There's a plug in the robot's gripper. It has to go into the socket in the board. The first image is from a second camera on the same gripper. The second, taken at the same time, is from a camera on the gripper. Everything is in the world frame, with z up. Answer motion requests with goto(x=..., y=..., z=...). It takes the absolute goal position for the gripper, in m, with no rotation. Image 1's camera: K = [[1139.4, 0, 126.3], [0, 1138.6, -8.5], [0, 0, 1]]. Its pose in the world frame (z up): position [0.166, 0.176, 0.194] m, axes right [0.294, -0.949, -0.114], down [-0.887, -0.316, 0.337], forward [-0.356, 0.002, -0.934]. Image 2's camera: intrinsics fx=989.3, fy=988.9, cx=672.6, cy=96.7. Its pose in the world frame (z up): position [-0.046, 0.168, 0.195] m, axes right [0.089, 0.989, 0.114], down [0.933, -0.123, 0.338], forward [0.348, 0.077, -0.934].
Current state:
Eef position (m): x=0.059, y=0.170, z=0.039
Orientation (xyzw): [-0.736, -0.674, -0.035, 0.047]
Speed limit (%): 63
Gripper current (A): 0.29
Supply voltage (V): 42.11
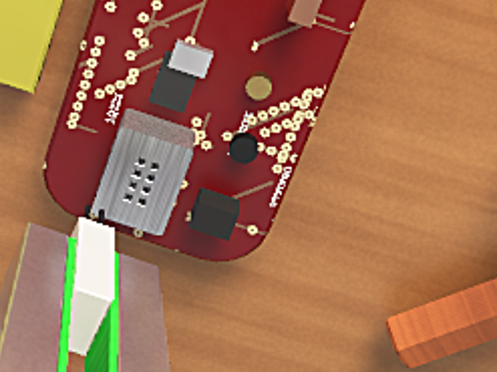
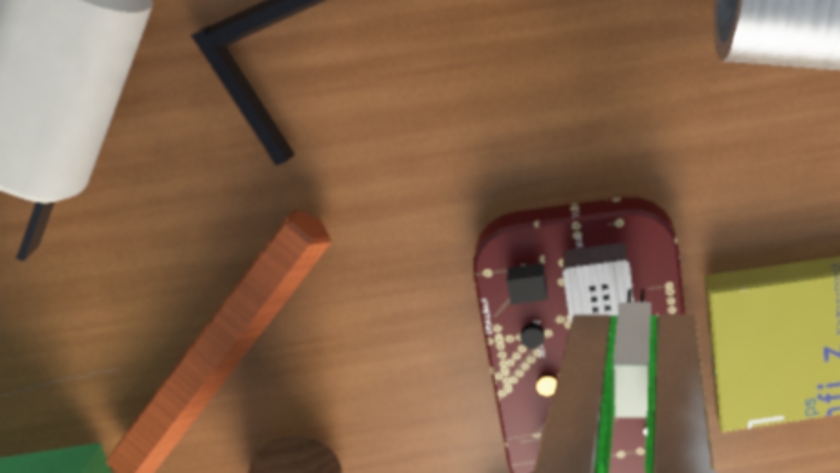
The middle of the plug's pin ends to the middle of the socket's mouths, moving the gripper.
goto(x=0.064, y=0.163, z=0.028)
